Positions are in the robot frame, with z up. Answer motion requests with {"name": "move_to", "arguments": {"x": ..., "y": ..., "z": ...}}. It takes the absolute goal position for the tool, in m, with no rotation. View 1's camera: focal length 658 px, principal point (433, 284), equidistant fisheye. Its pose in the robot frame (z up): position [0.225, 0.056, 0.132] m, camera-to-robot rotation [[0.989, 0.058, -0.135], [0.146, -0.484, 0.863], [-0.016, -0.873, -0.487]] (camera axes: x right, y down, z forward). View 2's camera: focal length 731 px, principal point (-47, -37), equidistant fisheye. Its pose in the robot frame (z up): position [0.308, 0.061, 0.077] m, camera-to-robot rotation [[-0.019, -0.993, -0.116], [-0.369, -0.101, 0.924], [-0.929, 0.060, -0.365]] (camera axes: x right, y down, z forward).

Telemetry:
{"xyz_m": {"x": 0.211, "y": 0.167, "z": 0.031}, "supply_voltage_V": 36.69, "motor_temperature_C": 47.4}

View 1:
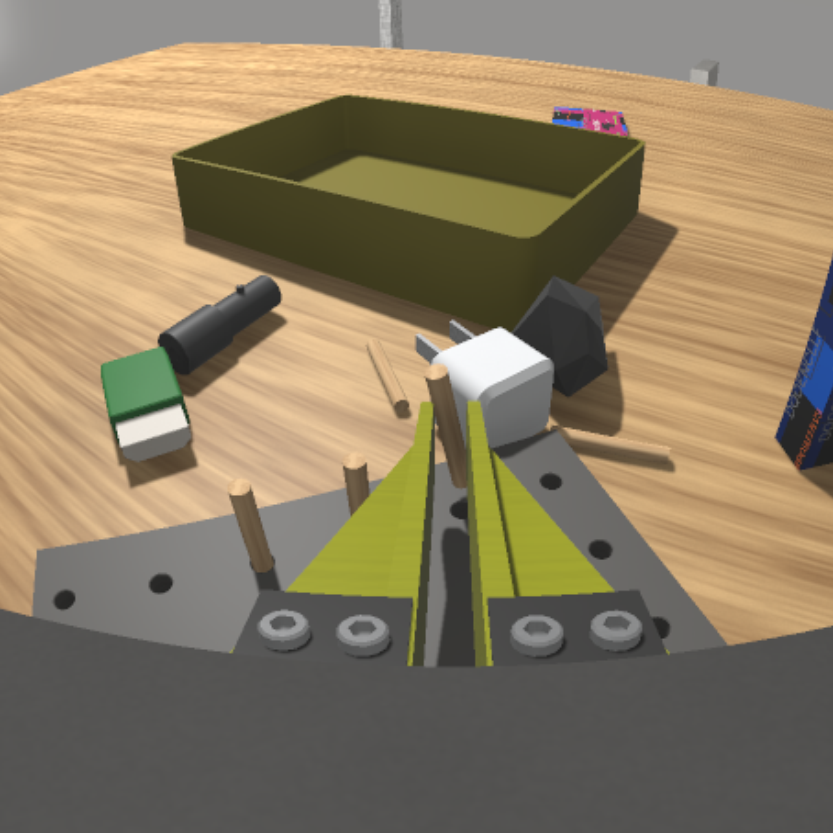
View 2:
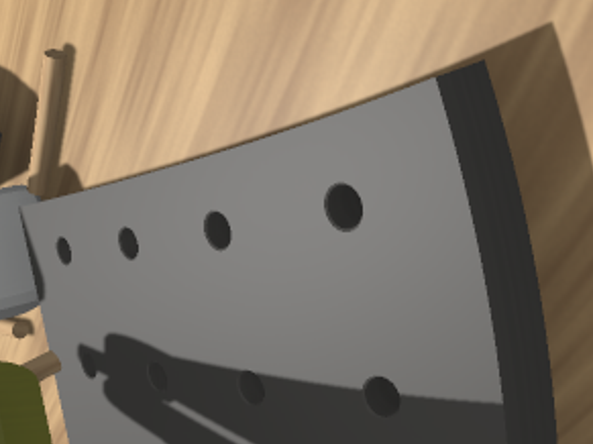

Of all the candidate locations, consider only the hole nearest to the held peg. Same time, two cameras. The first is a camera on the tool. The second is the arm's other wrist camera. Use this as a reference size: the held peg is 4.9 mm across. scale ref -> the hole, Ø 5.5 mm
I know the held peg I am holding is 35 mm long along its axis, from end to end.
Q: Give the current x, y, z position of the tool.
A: {"x": 0.211, "y": 0.167, "z": 0.031}
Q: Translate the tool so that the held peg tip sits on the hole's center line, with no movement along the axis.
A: {"name": "move_to", "arguments": {"x": 0.212, "y": 0.162, "z": 0.031}}
